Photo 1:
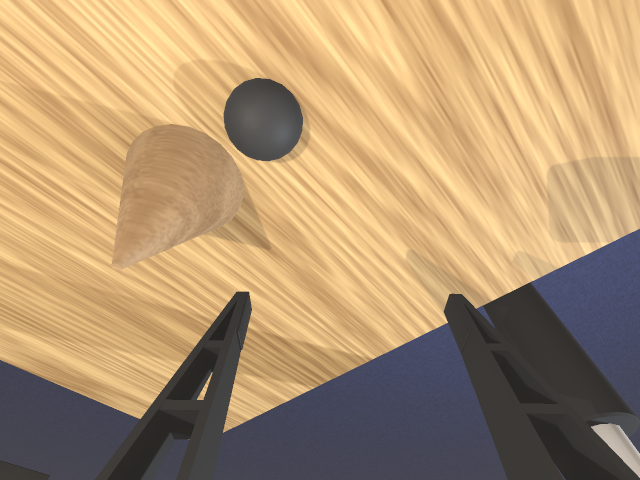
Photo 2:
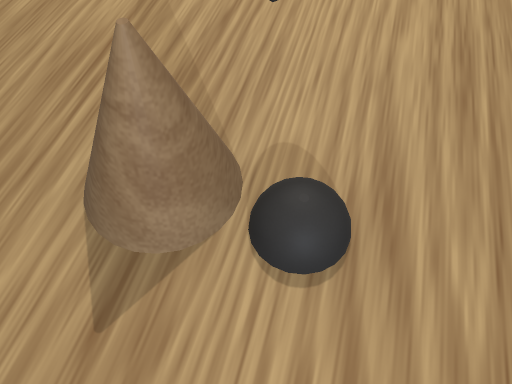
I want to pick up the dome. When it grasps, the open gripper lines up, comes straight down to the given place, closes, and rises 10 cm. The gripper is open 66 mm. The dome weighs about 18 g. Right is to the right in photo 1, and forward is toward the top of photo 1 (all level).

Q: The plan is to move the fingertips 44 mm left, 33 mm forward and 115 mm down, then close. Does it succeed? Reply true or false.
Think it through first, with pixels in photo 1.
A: Open fingertips: (204, 115) and (318, 116)
Their height above the table: 15 mm
Way in: clear.
The fingers overlap it by 9 mm from their tips.
They meet a corner or a slope.
That's too steep for friction to hold.
Answer: false

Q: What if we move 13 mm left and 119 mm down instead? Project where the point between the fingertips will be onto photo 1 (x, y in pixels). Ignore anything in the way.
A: (315, 167)

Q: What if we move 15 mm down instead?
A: (345, 273)

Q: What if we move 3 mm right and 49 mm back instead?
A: (348, 384)

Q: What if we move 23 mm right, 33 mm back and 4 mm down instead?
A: (400, 353)
